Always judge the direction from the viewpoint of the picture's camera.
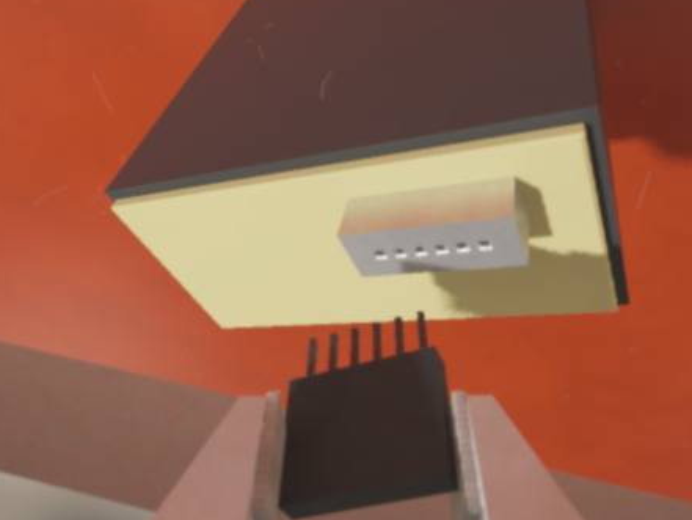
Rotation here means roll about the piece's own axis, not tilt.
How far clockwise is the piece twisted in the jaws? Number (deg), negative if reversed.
-22
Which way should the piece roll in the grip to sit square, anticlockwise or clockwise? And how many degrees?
clockwise, 22 degrees
